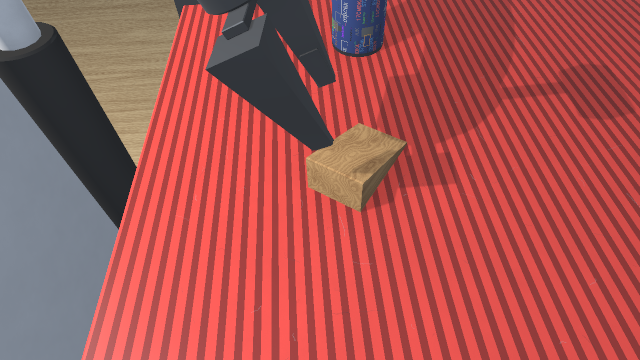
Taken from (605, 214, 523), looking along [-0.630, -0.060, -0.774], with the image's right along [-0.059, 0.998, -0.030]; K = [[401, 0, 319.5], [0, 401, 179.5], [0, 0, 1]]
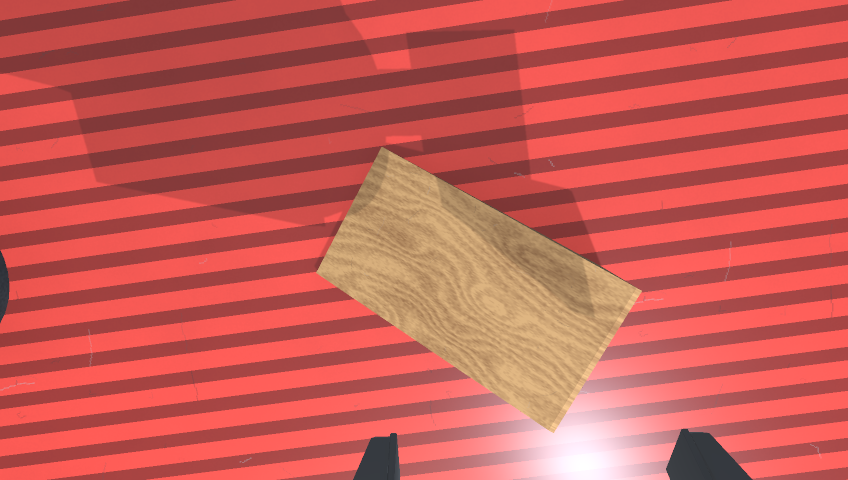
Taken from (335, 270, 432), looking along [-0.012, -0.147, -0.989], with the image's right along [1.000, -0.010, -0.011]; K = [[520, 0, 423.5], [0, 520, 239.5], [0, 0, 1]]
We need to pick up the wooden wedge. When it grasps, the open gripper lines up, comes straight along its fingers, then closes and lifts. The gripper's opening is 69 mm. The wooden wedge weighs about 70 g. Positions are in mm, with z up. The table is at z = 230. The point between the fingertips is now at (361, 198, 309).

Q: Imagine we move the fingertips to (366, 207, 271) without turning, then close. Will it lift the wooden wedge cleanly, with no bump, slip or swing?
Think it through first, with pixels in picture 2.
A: Open fingertips: (419, 360) and (634, 357)
Their height above the table: 41 mm
Way in: clear.
The fingers overlap it by 2 mm from their tips.
They meet a corner or a slope.
That's too steep for friction to hold.
Answer: No
